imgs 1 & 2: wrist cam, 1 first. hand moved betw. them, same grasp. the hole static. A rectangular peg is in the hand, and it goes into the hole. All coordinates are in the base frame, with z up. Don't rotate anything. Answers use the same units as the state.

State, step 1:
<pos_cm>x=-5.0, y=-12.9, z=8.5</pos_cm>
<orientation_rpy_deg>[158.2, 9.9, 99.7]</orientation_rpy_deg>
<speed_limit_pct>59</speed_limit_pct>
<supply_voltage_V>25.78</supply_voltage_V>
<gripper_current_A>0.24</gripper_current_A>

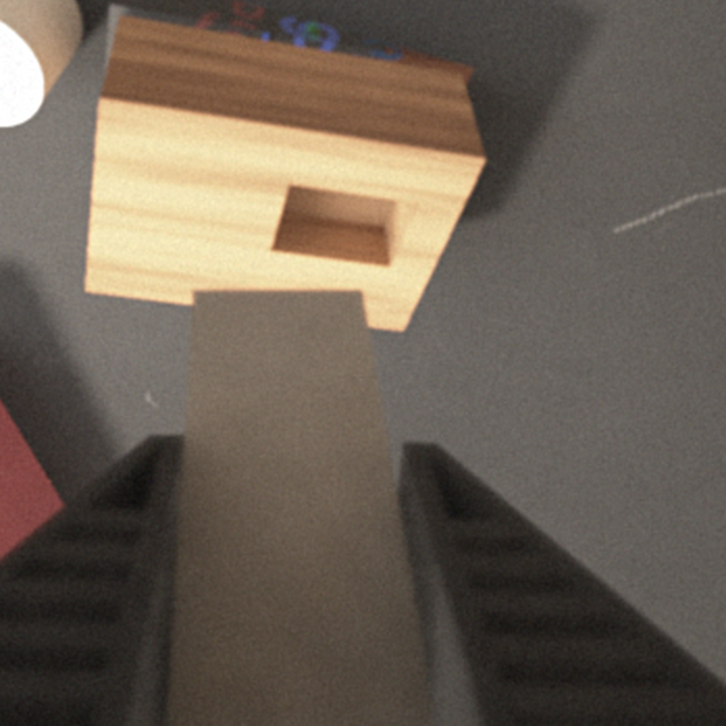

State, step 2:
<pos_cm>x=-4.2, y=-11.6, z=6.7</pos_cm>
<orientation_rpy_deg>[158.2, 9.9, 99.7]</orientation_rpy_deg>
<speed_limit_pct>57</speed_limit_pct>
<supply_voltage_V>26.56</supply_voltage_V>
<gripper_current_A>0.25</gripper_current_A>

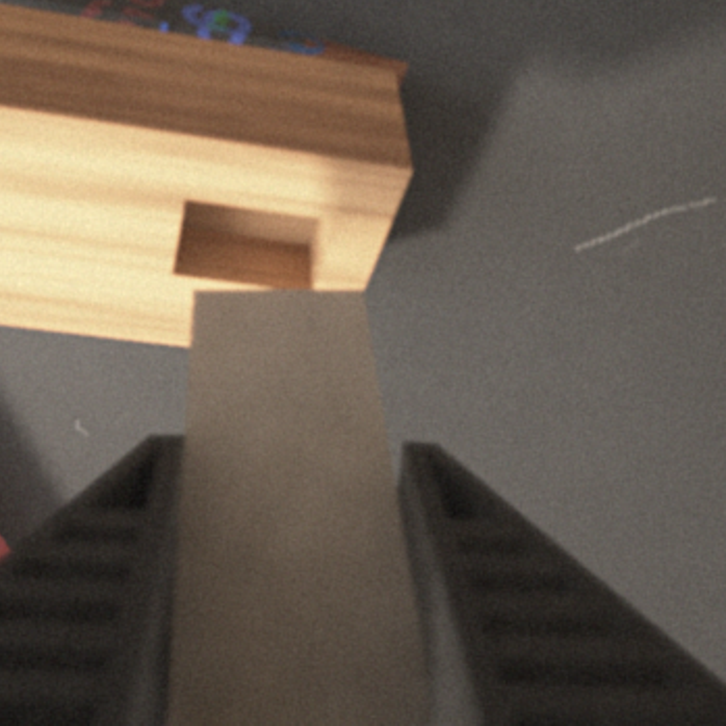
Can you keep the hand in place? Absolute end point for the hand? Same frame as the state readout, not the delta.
x=-4.2, y=-11.6, z=6.7

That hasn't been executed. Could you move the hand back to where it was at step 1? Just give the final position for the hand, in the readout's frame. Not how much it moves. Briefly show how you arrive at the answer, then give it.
Now at x=-4.2, y=-11.6, z=6.7
Move by x=-0.8, y=-1.3, z=1.8
x: -4.2 - 0.8 = -5.0
y: -11.6 - 1.3 = -12.9
z: 6.7 + 1.8 = 8.5
=> x=-5.0, y=-12.9, z=8.5
